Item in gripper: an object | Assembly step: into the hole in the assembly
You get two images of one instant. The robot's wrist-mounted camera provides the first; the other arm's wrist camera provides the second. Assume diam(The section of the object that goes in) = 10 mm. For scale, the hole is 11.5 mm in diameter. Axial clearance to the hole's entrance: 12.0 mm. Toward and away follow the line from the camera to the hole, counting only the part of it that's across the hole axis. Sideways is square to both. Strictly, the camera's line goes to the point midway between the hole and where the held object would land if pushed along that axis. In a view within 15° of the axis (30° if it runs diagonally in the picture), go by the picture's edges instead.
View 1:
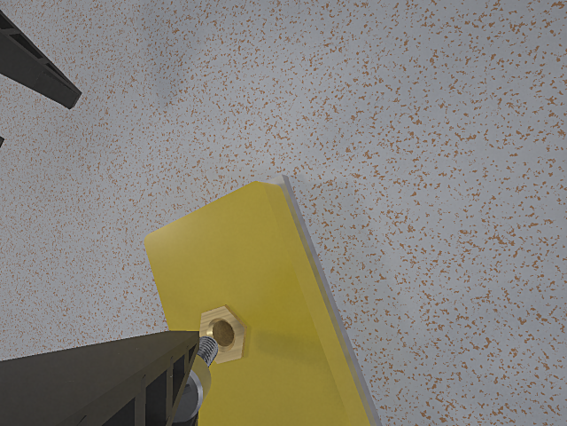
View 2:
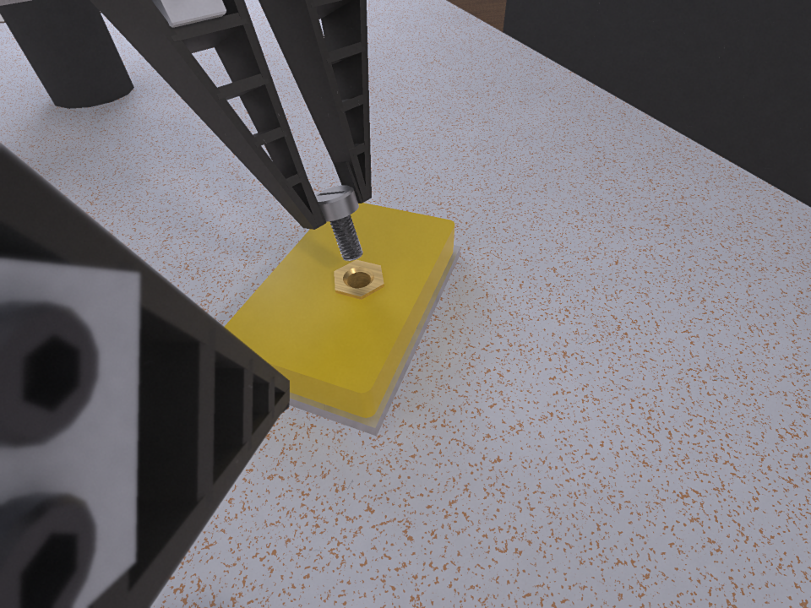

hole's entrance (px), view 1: (220, 335)
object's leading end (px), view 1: (207, 347)
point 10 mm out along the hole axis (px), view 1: (206, 344)
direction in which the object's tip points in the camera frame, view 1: [0.11, -0.01, 0.99]
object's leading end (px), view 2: (353, 256)
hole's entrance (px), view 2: (358, 277)
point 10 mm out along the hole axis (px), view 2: (356, 261)
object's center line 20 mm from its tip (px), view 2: (339, 216)
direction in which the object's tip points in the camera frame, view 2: [0.24, 0.81, 0.54]
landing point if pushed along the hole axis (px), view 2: (356, 275)
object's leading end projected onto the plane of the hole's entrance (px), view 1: (224, 335)
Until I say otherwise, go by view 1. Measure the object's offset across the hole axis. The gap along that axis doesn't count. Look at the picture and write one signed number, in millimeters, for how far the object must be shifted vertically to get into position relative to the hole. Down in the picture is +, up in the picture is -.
-1 mm
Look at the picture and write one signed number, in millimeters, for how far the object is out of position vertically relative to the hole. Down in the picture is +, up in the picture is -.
+1 mm
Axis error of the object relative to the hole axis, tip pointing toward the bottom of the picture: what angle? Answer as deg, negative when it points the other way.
-10.7
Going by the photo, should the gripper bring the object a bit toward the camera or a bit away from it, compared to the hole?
A bit away from the camera, 1 mm.
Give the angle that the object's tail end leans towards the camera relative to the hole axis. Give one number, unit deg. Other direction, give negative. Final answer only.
13.9
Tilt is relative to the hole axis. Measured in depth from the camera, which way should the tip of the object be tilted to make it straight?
Toward the camera
